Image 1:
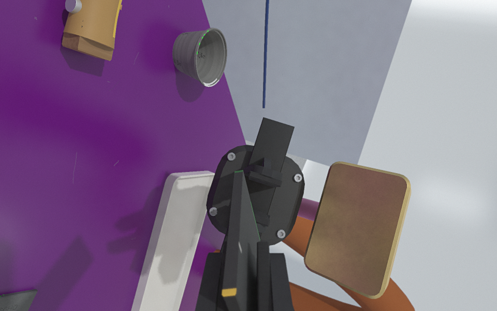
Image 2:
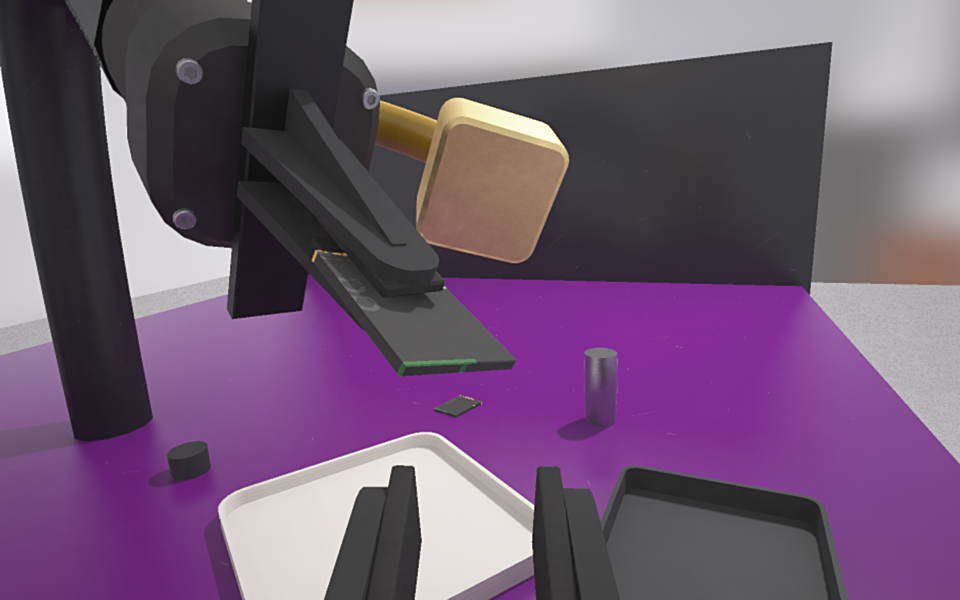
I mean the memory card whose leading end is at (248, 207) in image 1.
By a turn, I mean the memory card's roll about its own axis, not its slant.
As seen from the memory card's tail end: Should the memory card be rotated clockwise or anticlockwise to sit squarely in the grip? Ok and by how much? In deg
Clockwise, 10.7 degrees
